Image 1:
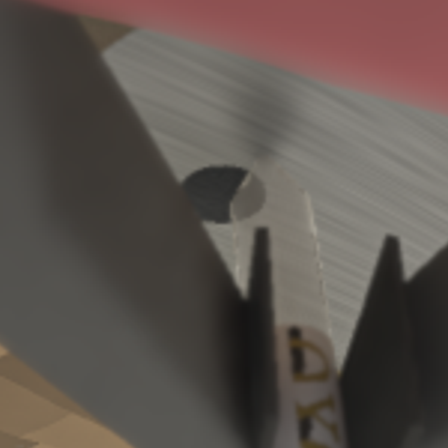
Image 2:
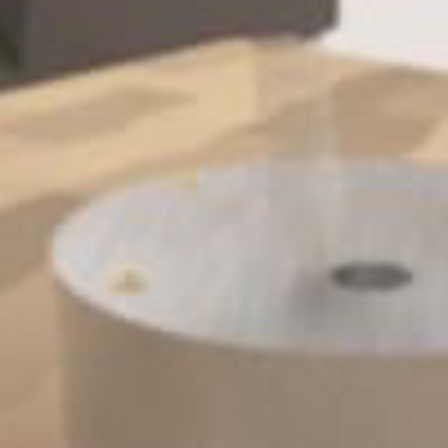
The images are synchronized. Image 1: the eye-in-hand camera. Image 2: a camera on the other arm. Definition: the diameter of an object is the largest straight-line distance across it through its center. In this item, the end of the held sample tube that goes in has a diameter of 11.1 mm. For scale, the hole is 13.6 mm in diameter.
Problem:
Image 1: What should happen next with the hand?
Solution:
Swing the held sample tube's back end 2.0° left and 4.9° away from the camera, pivoting on its tip. Shift the held sample tube 6.6 mm left and 7.2 mm away from the camera. Then guide it straight in.
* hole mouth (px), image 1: (222, 195)
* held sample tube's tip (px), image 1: (265, 162)
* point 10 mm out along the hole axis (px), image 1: (223, 243)
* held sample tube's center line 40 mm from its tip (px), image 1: (291, 374)
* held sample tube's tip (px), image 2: (309, 270)
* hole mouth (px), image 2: (371, 275)
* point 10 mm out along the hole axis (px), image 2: (372, 215)
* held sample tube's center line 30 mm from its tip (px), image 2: (292, 85)
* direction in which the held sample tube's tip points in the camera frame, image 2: [0.10, 0.94, 0.32]
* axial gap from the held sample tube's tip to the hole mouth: 0.3 mm
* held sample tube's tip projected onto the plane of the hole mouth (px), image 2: (309, 272)
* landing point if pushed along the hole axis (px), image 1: (264, 161)
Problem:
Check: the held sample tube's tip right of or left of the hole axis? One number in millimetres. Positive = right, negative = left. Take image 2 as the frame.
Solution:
-9.7
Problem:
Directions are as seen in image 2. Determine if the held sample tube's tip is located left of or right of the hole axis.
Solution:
left
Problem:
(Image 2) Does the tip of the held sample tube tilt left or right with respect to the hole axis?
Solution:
right
